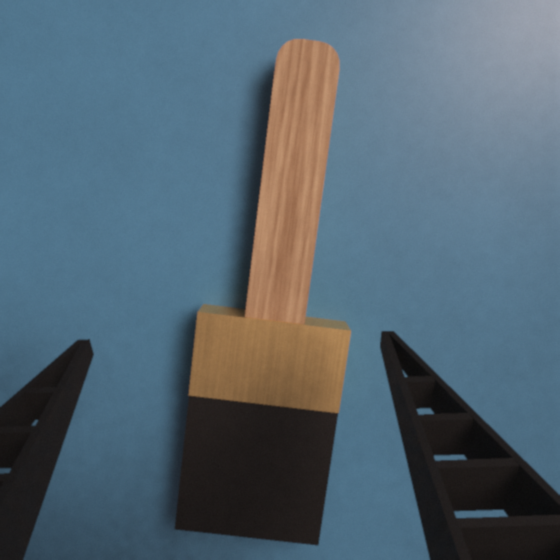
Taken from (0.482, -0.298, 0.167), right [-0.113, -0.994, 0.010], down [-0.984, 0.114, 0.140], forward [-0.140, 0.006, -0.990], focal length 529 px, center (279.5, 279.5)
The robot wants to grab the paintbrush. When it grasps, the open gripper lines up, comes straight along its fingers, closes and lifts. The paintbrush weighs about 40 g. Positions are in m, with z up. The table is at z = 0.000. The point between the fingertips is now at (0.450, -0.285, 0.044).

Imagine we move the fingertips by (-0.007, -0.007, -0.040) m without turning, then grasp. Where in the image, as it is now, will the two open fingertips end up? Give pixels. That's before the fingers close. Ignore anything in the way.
(159, 331) and (378, 325)

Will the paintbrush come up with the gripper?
Yes.

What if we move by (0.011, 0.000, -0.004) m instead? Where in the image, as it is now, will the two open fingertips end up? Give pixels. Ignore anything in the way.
(89, 297) and (373, 289)

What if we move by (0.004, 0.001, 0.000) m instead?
(86, 330) and (376, 322)
